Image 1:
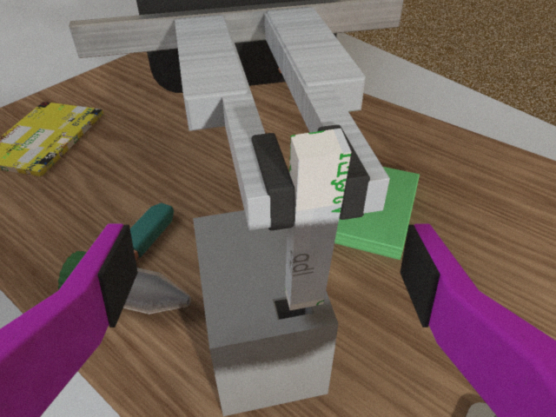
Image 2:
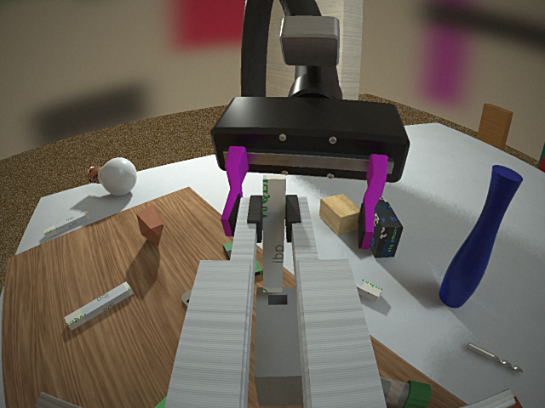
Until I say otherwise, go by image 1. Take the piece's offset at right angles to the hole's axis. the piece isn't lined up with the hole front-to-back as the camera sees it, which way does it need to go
back, away from the camera
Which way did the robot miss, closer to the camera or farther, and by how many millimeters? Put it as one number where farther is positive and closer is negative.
-1.4 mm
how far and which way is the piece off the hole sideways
3.5 mm right
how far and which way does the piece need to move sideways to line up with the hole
3.5 mm left
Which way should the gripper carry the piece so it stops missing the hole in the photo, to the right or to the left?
It should carry it to the left.
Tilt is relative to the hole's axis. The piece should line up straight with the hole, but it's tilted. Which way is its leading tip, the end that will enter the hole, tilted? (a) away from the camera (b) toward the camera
a
